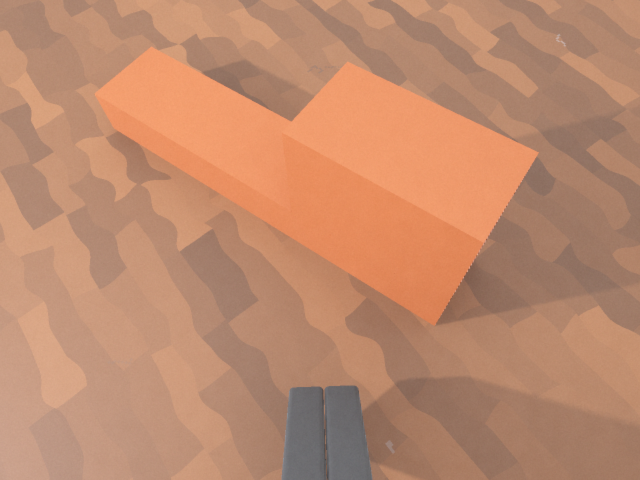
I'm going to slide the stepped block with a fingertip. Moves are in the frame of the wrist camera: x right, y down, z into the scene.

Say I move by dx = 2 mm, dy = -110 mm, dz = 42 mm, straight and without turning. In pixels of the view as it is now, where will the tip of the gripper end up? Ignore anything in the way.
[330, 44]

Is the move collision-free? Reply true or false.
false
